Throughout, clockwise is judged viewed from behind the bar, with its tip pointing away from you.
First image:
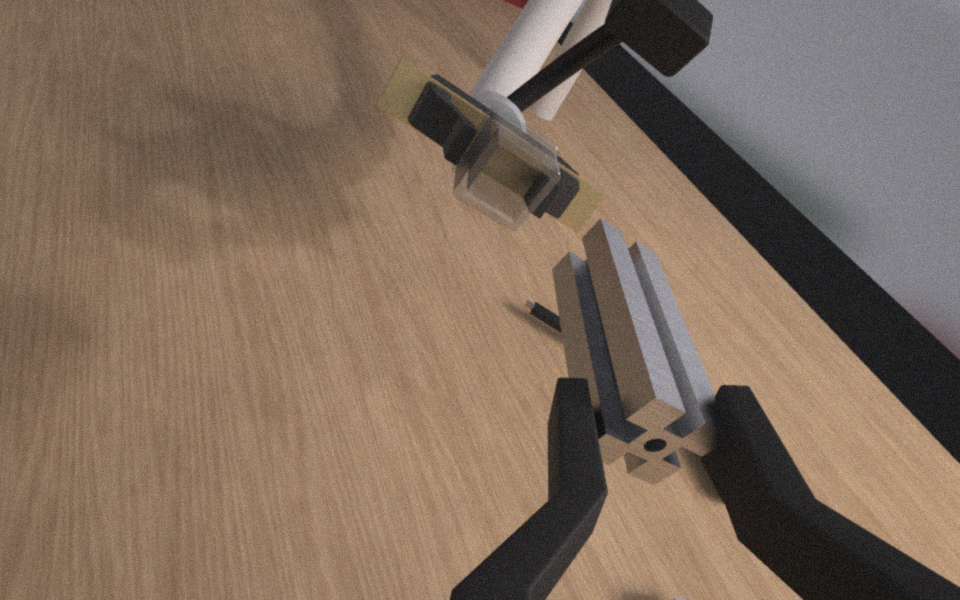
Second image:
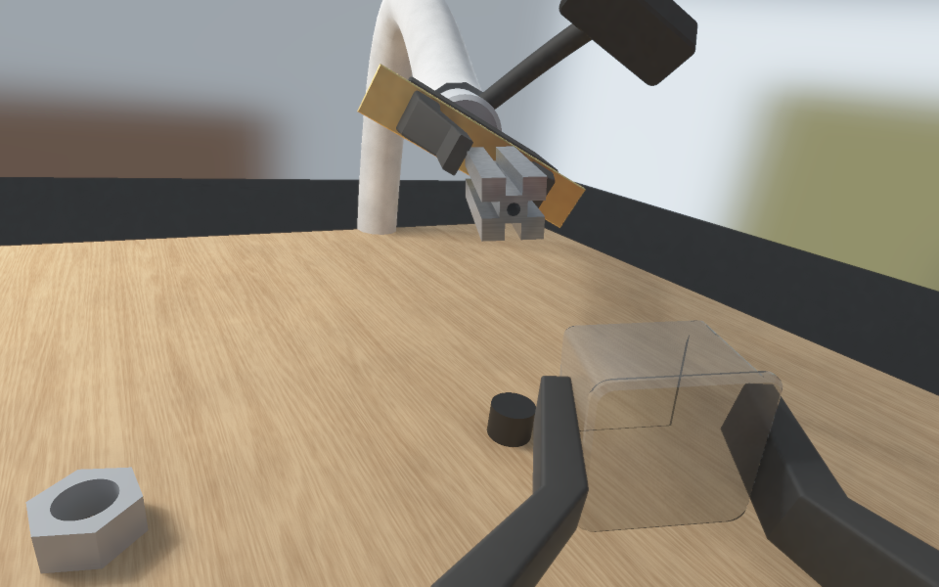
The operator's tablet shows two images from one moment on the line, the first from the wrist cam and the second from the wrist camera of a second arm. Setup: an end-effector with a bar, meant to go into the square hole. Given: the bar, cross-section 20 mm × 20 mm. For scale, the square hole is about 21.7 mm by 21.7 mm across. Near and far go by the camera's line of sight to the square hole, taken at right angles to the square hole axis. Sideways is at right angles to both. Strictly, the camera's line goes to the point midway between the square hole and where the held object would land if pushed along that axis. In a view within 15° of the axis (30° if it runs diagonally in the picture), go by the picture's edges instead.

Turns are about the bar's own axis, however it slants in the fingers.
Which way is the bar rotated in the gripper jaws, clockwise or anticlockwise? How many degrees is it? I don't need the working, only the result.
clockwise, 30.9 degrees
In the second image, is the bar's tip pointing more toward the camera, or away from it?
toward
